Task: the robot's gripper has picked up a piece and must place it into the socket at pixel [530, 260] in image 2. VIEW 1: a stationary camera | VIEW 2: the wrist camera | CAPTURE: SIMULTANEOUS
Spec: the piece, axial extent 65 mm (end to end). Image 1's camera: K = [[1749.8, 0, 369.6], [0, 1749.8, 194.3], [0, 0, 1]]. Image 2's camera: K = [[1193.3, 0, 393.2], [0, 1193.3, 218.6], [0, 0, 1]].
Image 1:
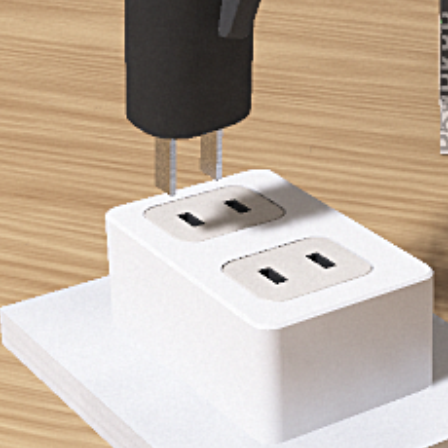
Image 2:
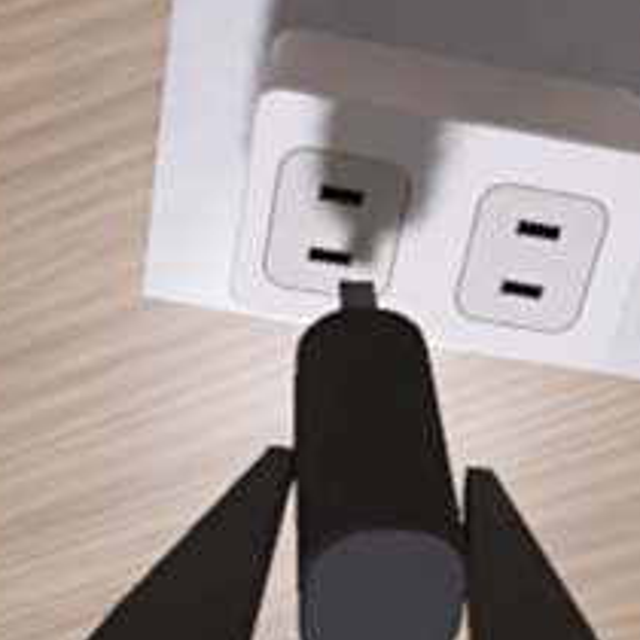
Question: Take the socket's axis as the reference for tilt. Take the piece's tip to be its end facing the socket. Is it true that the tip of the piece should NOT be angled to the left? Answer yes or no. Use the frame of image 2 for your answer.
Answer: yes

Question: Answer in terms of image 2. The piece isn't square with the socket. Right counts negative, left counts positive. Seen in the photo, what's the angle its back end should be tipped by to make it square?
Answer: 6°

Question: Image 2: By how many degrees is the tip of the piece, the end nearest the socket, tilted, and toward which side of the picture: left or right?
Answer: 6° to the left

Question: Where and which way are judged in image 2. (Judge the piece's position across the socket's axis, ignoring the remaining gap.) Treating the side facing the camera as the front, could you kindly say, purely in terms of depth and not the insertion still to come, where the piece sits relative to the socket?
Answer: Behind it

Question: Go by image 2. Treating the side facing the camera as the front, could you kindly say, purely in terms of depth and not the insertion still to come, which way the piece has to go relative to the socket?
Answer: Toward the front

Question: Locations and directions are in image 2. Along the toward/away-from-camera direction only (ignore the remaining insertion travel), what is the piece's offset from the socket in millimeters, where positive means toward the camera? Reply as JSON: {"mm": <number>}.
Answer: {"mm": -2}

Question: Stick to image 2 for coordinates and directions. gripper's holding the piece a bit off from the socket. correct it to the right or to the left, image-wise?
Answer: to the right

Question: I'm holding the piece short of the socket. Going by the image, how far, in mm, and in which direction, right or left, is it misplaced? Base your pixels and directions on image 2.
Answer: 32 mm, left

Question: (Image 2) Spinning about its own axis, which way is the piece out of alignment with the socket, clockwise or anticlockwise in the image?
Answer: It's out anticlockwise.

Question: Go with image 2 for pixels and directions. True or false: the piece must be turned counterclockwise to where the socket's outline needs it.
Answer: False

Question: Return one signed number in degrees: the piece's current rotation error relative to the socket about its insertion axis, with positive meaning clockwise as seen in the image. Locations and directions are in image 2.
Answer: -6
